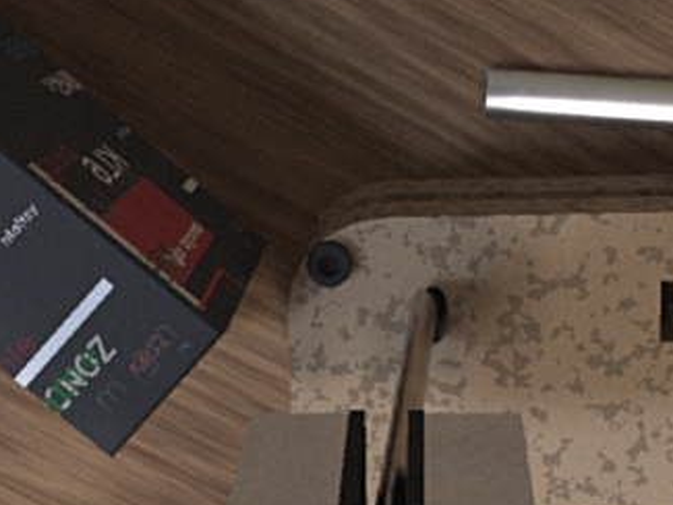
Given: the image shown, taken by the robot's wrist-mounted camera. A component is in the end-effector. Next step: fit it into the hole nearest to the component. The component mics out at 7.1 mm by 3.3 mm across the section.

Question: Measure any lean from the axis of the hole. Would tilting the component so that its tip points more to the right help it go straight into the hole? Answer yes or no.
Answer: no
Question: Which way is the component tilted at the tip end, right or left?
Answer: Right
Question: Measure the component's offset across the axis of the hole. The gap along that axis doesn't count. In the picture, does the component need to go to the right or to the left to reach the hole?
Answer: It needs to go to the right.
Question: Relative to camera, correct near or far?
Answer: Far
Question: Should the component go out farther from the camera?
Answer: Yes
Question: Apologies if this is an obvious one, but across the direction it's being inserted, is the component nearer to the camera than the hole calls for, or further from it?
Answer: nearer
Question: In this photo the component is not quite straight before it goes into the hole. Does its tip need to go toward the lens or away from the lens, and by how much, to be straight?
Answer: Away from the lens, 20°
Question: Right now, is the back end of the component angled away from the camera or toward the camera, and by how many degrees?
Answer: Away from the camera, 20 degrees
